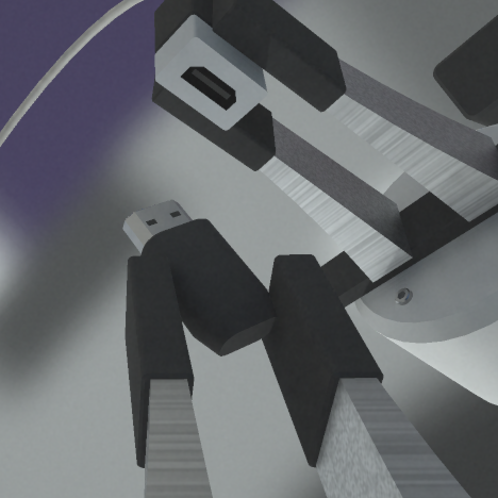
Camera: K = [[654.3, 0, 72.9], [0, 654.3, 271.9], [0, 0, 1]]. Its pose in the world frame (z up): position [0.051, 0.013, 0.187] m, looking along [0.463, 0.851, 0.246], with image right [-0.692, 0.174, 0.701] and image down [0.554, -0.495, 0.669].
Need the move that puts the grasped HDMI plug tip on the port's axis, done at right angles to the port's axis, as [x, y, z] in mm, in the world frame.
[-19.0, -3.2, 0.1]
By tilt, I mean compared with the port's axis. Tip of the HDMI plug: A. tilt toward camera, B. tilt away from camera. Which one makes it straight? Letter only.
B
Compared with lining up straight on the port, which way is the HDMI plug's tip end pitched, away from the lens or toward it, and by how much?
Toward the lens, 12°
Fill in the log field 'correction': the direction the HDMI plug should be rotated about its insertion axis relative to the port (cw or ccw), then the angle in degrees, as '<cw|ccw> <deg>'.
cw 30
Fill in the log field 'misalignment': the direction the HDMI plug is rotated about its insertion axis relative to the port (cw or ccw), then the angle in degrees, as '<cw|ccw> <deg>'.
ccw 30
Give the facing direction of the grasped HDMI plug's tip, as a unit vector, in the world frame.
[0.16, 0.71, -0.69]
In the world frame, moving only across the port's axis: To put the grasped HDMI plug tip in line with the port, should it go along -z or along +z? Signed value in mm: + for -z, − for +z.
-0.1
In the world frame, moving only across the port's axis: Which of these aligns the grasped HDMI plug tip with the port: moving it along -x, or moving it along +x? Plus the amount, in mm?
19.0 mm -x
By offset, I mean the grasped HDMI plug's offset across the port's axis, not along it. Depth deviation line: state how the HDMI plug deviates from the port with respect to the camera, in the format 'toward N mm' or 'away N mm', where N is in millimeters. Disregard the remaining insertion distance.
away 12.2 mm
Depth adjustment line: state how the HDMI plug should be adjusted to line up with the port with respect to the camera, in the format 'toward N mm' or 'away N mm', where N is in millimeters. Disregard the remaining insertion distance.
toward 12.2 mm
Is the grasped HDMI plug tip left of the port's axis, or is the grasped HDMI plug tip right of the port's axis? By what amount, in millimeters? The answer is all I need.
14.9 mm left
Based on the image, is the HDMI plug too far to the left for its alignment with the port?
Yes
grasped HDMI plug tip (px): (150, 212)
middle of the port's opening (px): (211, 86)
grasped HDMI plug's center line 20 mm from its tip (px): (203, 278)
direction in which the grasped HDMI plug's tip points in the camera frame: [-0.47, -0.72, 0.51]
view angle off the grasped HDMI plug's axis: 59°
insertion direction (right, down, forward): [0.08, -0.75, 0.66]
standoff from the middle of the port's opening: 27.5 mm
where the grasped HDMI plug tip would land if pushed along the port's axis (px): (150, 135)
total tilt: 33°
